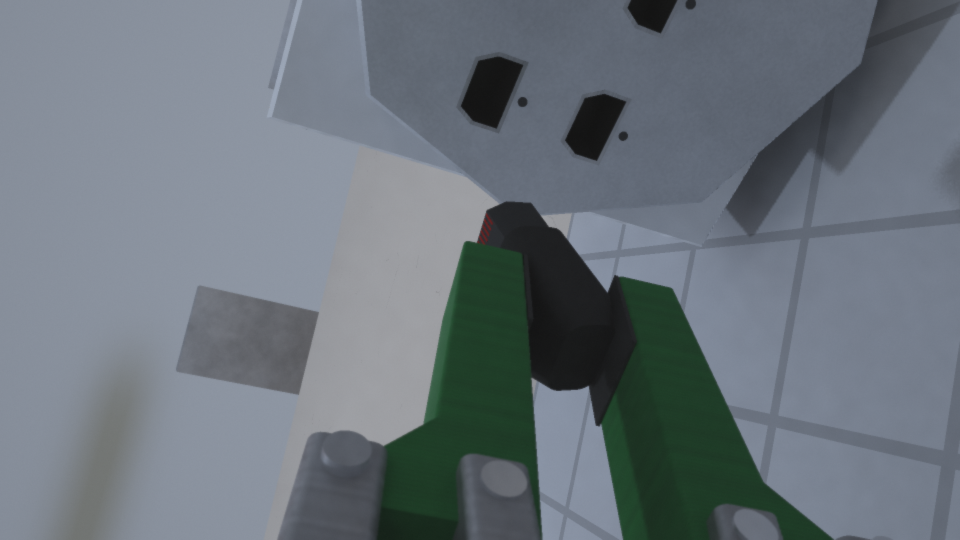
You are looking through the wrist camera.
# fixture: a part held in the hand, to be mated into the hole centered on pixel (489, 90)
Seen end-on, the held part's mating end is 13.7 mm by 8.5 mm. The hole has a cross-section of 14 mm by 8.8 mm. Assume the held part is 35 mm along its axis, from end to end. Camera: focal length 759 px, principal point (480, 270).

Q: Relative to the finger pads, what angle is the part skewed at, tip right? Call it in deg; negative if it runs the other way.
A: -21.1

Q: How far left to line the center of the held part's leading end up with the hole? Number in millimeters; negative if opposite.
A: -7.3

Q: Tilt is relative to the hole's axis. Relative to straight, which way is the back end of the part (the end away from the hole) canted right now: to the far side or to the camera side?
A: Far side

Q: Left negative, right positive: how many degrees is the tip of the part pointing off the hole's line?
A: -9.5°

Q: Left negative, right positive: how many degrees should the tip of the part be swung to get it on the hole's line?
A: 9.5°

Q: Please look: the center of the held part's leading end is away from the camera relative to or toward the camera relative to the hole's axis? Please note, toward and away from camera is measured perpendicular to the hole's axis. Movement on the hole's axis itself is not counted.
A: away

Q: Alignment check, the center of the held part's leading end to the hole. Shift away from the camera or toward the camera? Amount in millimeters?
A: toward, 17.1 mm

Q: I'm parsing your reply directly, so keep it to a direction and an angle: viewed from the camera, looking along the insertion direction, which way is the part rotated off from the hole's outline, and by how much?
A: counterclockwise 7.0°

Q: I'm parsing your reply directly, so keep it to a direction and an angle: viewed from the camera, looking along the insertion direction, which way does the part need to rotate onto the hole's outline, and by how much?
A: clockwise 7.0°
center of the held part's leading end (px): (500, 232)
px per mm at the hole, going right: 5.0
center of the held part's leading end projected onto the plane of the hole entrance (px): (482, 175)
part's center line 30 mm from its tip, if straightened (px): (530, 331)
